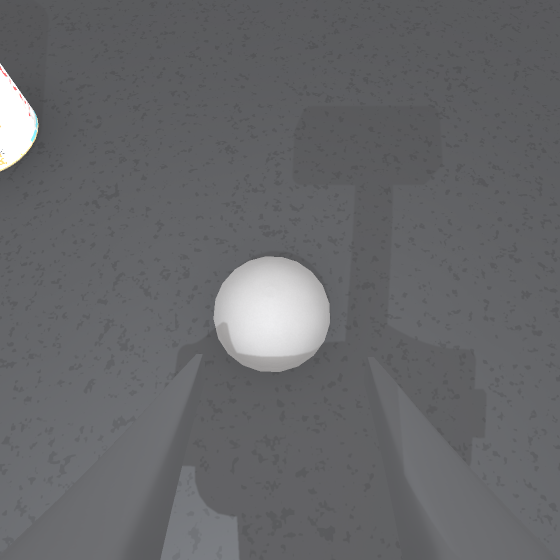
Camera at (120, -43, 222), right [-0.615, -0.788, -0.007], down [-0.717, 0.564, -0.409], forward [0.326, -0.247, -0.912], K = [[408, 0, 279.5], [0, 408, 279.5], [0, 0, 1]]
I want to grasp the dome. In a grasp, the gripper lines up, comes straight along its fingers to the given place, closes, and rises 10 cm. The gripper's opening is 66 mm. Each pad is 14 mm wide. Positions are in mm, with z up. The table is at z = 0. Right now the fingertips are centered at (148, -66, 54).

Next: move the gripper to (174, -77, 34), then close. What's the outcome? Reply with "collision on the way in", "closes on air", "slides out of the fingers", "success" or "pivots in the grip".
closes on air

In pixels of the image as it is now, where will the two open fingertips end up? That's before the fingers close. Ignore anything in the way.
(199, 318) and (335, 320)

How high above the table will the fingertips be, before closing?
34 mm

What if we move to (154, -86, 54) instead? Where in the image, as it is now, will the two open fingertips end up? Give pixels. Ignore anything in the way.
(234, 325) and (388, 327)

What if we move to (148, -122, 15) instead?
(305, 316) and (429, 318)

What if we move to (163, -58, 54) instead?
(169, 349) and (326, 352)
